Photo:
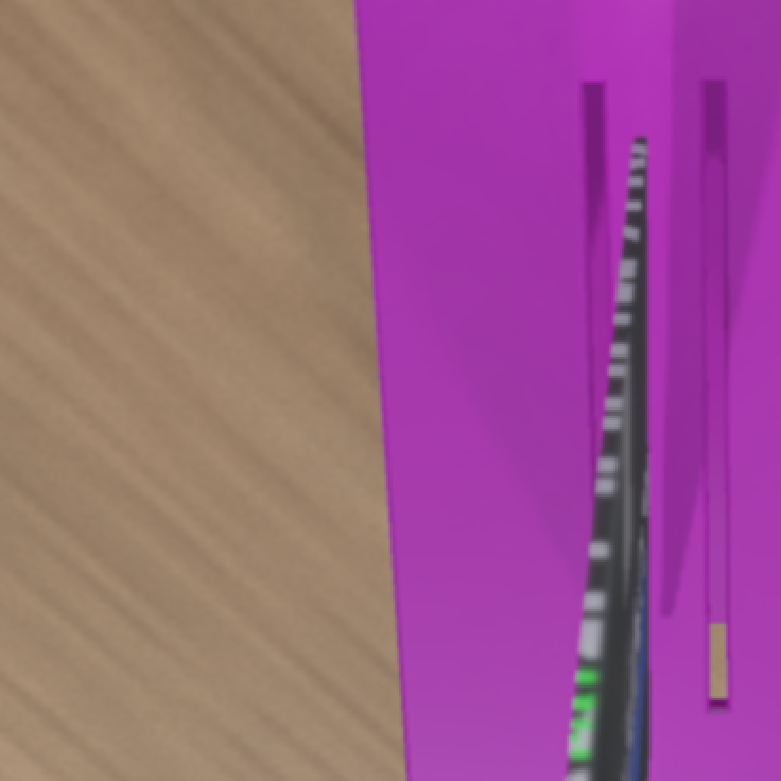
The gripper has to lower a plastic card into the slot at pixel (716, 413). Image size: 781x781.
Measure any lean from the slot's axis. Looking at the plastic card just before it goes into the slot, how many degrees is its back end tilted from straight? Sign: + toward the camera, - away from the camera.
-3.9°
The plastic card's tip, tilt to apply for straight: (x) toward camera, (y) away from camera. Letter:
y
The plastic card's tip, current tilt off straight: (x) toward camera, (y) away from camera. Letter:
x
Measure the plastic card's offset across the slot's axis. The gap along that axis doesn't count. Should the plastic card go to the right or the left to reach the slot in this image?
The right
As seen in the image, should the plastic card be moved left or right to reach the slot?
Right
